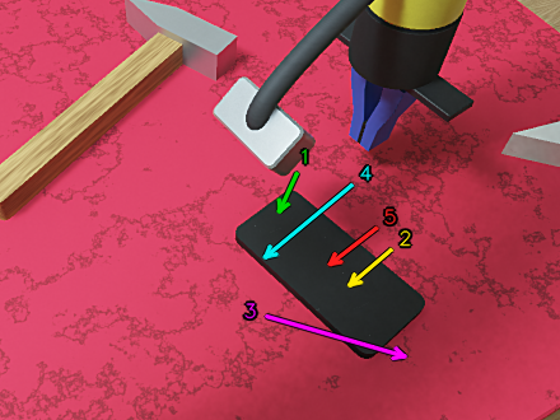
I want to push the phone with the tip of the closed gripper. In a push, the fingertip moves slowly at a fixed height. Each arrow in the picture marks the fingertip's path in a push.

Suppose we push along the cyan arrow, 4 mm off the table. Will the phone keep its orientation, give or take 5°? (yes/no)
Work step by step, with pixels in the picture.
The push goes from (351, 185) to (265, 256).
In the picture, it goes mostly left.
The center of mass is at (325, 268).
The push's line passes above the center of mass.
Pushing left, above the center of mass, turns it counterclockwise.
Answer: no
